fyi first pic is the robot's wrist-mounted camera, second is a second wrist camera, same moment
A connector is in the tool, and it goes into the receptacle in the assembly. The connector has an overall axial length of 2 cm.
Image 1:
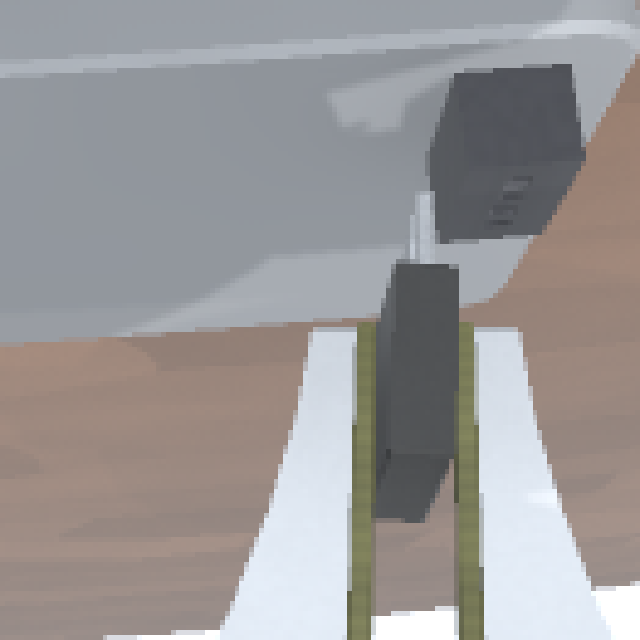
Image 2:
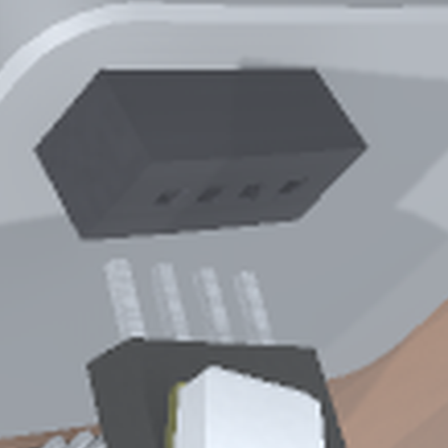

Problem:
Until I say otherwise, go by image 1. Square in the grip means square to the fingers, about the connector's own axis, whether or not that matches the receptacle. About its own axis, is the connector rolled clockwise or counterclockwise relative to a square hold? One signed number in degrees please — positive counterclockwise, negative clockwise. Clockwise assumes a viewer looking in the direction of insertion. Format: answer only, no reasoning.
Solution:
-7
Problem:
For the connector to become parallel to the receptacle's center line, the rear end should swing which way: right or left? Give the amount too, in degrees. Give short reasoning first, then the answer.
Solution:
Leading end at (415, 228)
20 mm back along its center line: (407, 487)
If it were straight, that would be at (450, 497)
The difference has a component of 39.0 px left
At about 14.48 px/mm, that's 39.0 / 14.48 = 2.7 mm
Its rear end leans asin(2.7 / 20) = 8° that way, so its leading end points right
Final answer: right, 8 deg
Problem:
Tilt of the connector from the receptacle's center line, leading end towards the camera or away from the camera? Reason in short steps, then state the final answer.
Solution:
If it were straight, the connector would be seen about 75° from end-on
It's seen about 63° from end-on
Its rear end leans 75 - 63 = 12° towards the camera, so its leading end points away from the camera
Final answer: away
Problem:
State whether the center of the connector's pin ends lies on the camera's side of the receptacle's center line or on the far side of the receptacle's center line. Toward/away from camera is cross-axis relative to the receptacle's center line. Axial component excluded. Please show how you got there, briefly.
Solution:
Image 1: leading end at (415, 228), receptacle at (508, 204)
Image 2: leading end at (181, 269), receptacle at (231, 194)
Let g be the gap along the axis, d the offset away from image 1's camera, and s the offset to the right in image 1
s ≈ -7.0 mm
In image 1 it looks 0.8 mm out along the axis: 0.96 g + 0.27 d + 0.01 s = 0.8
In image 2 it looks -5.3 mm across the axis (right is positive): 0.76 d + 0.65 s = -5.3
Solving: g = 1.2 mm, d = -1.0 mm
Final answer: camera's side
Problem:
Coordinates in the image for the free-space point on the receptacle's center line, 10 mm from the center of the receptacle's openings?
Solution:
(527, 335)
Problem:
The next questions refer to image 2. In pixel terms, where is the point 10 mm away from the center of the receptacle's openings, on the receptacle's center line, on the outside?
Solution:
(309, 320)
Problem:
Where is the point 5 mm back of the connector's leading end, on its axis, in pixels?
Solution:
(199, 337)
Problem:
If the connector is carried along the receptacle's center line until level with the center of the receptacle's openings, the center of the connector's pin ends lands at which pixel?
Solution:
(173, 255)
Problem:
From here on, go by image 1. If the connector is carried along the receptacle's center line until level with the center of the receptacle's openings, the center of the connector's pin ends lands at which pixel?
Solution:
(413, 213)
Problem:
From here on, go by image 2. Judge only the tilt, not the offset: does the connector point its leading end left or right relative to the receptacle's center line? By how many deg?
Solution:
right, 14 deg
